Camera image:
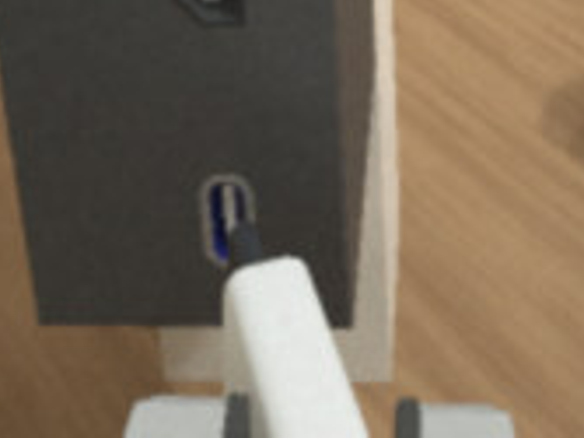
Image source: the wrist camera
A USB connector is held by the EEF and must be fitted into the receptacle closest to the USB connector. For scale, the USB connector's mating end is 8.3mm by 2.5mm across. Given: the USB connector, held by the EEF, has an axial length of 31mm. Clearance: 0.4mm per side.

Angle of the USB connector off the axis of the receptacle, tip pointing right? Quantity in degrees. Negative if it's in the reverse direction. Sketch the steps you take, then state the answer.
Tip at (241, 258)
10 mm back along its center line: (273, 357)
If it were straight, that would be at (221, 364)
The difference has a component of 49.5 px right
At about 13.07 px/mm, that's 49.5 / 13.07 = 3.8 mm
Its rear end leans asin(3.8 / 10) = 22° that way, so its tip points left
=> -22
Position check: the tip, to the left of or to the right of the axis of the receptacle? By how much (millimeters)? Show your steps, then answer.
Tip at (241, 258), receptacle at (229, 222)
Gap along the axis ≈ 4.9 mm
Pushed straight in, it lands at (249, 213)
Its miss has a component of 18.6 px right
Scale that way ≈ 11.52 px/mm
Offset = 18.6 / 11.52 = 1.6 mm
=> Right, 1.6 mm
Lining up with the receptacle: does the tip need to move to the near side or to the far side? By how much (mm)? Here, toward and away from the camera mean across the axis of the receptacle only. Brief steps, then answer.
Tip at (241, 258), receptacle at (229, 222)
Gap along the axis ≈ 4.9 mm
Pushed straight in, it lands at (249, 213)
Its miss has a component of 12.8 px to the near side
Scale that way ≈ 8.98 px/mm
Offset = 12.8 / 8.98 = 1.4 mm
=> Far side, 1.4 mm
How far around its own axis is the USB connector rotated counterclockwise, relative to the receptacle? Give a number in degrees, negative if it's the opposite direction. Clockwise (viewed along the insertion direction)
-4
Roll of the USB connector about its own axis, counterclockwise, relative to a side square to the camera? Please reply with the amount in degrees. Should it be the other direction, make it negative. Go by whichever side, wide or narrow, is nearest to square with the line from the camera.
-14
